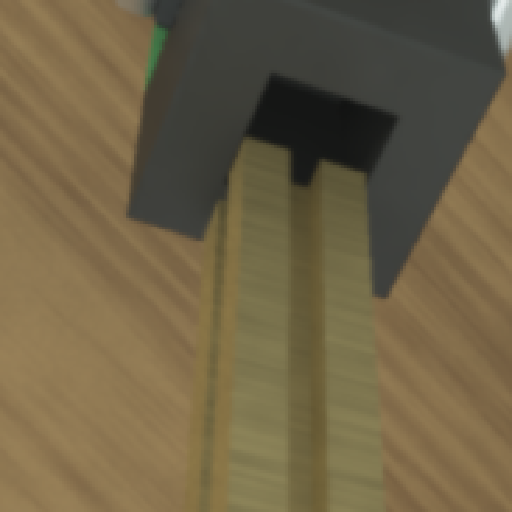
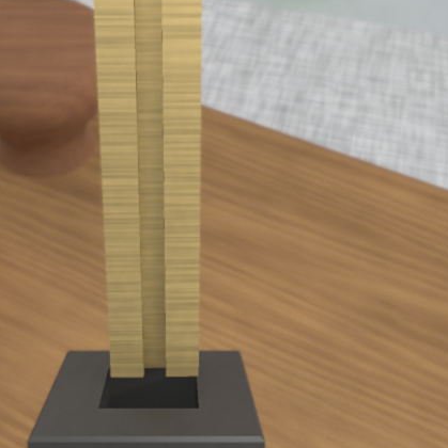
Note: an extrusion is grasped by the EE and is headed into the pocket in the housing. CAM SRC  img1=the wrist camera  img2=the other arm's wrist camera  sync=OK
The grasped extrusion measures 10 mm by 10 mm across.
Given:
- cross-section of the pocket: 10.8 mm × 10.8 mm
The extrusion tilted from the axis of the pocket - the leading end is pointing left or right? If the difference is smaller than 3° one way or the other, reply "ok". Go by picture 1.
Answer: ok

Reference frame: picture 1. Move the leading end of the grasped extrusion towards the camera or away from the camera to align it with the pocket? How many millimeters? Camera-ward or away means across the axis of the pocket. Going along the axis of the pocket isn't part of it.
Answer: towards, 4 mm

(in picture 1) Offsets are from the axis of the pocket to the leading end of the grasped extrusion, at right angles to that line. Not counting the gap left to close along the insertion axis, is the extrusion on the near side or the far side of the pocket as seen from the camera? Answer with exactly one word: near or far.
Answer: far

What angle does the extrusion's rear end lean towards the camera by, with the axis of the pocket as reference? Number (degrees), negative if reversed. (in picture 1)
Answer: -2

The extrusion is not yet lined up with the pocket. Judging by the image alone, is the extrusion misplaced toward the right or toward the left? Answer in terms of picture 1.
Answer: Toward the left
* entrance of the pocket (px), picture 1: (310, 150)
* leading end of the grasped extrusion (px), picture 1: (283, 204)
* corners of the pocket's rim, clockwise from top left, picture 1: (271, 71), (400, 116), (347, 223), (222, 183)
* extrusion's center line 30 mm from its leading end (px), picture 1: (280, 471)
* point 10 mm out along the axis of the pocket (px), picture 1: (312, 220)
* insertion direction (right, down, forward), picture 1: [0.00, -0.60, 0.80]
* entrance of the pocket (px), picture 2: (150, 386)
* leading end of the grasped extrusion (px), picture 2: (155, 361)
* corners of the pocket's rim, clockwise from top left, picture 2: (108, 368), (195, 368), (199, 408), (98, 408)
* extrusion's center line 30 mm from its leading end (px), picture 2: (150, 94)
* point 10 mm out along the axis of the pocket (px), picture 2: (149, 304)
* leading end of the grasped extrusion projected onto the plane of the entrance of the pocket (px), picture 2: (155, 369)
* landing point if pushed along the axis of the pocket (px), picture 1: (283, 196)
